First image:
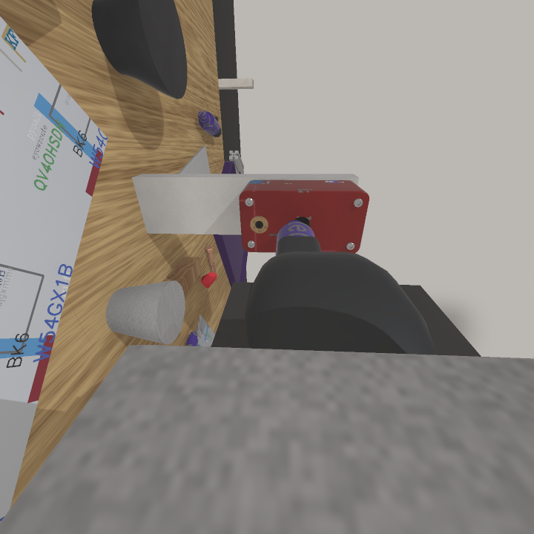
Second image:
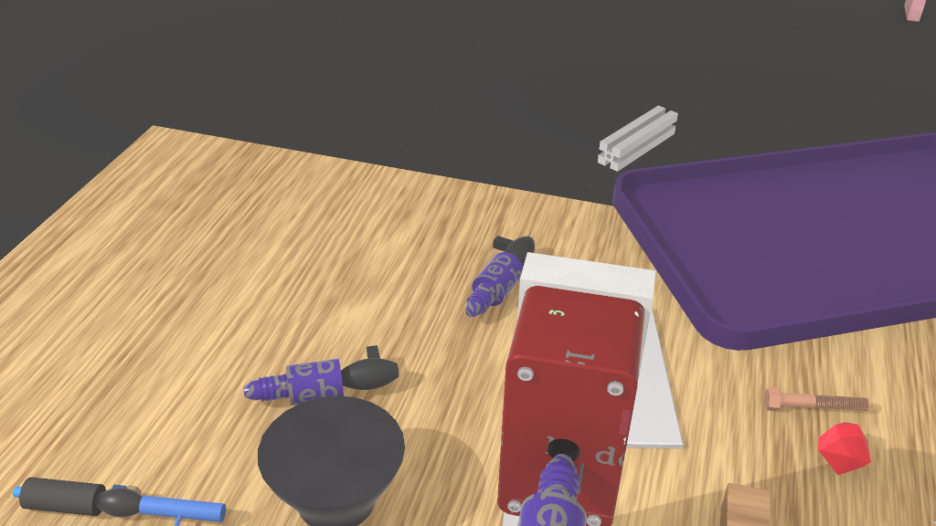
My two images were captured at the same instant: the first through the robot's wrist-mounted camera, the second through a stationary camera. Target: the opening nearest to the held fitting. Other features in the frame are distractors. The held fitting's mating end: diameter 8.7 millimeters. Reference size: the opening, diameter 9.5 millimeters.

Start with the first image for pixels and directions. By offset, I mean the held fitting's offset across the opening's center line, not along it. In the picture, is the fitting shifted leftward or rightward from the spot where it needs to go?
It's shifted leftward.
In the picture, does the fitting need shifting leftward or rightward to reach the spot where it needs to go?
It needs shifting rightward.
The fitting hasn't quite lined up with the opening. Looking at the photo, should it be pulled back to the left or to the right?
It should be pulled back to the right.
